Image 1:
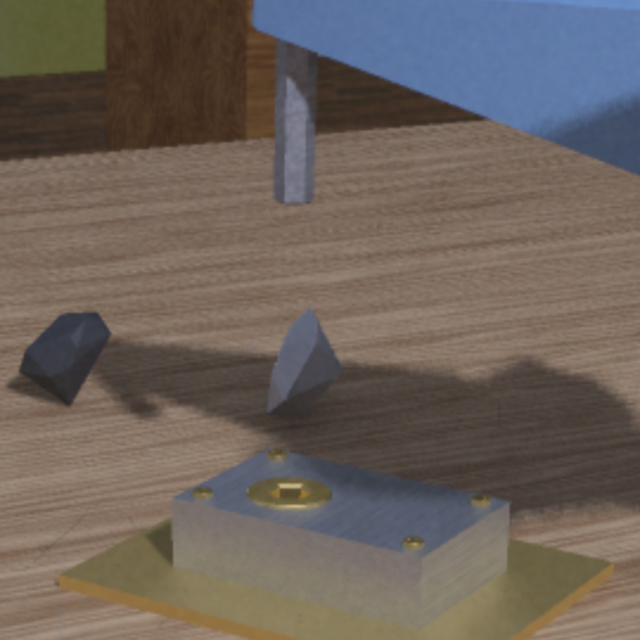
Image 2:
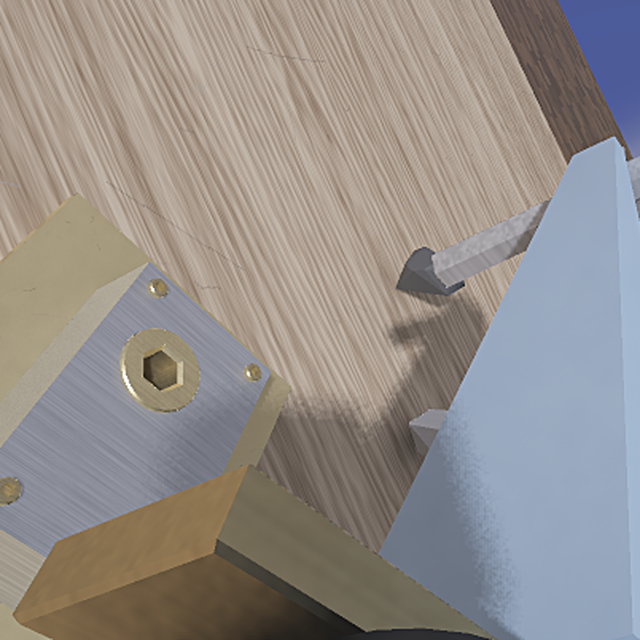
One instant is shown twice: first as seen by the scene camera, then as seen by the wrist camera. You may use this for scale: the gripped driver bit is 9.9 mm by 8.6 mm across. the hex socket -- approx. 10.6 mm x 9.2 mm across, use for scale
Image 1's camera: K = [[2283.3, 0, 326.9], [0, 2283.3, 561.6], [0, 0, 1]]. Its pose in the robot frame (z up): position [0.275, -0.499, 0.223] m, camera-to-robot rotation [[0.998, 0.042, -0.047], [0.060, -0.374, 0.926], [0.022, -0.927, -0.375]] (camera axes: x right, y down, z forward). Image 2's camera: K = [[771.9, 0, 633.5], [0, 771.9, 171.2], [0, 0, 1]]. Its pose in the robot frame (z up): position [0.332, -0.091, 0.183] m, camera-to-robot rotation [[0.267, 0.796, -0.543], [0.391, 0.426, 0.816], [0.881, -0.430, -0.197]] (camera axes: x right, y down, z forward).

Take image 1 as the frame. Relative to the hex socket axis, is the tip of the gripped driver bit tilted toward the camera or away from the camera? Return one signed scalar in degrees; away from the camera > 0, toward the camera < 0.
-1

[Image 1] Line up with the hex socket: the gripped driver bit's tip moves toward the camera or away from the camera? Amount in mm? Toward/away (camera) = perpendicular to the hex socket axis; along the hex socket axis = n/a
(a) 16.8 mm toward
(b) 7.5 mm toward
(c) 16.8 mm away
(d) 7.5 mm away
a
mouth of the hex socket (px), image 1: [289, 491]
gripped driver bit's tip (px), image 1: [293, 201]
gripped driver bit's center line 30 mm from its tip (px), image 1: [296, 78]
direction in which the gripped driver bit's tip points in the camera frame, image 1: [-0.03, 0.93, 0.36]
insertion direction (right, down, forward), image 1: [-0.02, 0.93, 0.38]
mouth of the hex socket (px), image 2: [163, 368]
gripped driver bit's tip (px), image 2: [441, 270]
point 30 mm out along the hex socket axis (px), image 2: [260, 320]
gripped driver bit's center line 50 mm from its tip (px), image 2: [621, 185]
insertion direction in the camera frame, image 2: [-0.88, 0.43, 0.20]
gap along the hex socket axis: 70.0 mm
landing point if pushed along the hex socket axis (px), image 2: [220, 377]
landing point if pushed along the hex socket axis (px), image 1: [289, 468]
